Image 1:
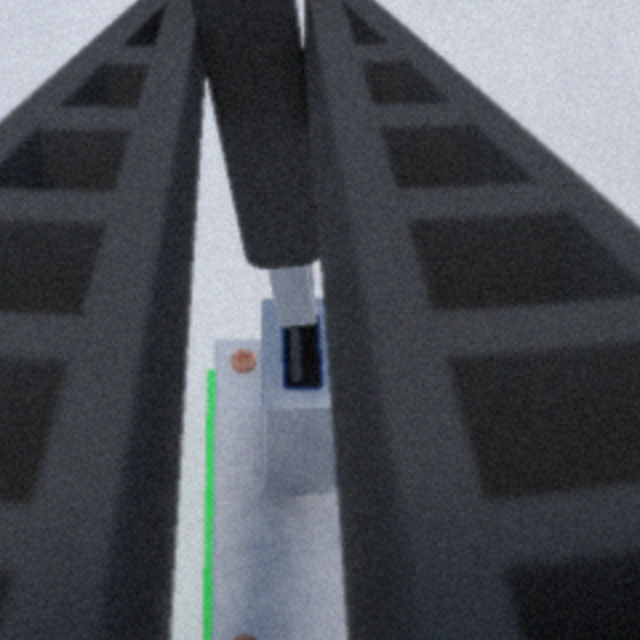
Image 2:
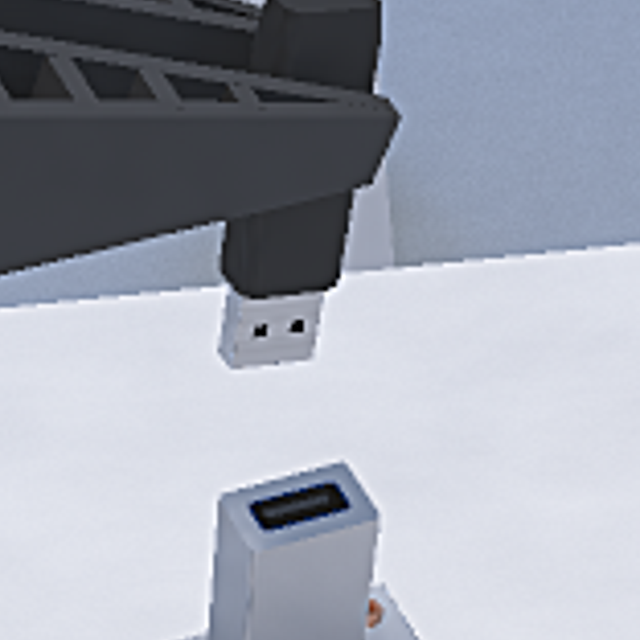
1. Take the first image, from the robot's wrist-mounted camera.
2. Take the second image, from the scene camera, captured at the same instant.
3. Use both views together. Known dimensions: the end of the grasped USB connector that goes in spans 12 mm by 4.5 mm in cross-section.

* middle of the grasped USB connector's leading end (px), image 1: (296, 289)
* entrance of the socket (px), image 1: (301, 351)
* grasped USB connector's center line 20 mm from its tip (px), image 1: (276, 174)
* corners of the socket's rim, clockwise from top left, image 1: (283, 316), (317, 315), (321, 387), (285, 388)
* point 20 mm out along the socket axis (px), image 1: (306, 280)
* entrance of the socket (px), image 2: (299, 506)
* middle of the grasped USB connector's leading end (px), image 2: (265, 356)
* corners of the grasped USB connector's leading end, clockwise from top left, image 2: (216, 353), (298, 342), (313, 360), (230, 371)
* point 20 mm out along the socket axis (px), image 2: (310, 398)
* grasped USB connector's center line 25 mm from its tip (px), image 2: (292, 190)
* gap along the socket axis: 28.0 mm
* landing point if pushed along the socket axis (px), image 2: (251, 509)
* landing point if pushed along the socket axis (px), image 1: (291, 388)
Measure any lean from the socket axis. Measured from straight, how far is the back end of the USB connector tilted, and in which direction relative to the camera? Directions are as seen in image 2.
10°, away from the camera
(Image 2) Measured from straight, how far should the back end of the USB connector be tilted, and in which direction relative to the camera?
10°, toward the camera
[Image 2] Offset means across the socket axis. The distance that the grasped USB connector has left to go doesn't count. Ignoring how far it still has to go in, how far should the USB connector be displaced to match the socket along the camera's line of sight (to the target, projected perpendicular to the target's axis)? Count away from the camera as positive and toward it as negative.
+1.5 mm
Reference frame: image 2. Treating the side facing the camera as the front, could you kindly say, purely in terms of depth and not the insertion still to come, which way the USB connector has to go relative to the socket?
Toward the back
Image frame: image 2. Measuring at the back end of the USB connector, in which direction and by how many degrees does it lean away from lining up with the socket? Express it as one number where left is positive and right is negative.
-4°
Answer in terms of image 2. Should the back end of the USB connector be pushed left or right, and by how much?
Left, 4°
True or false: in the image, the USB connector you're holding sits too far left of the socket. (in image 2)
True
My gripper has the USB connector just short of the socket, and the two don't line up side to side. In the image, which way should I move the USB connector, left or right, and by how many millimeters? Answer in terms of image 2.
Right, 6.5 mm
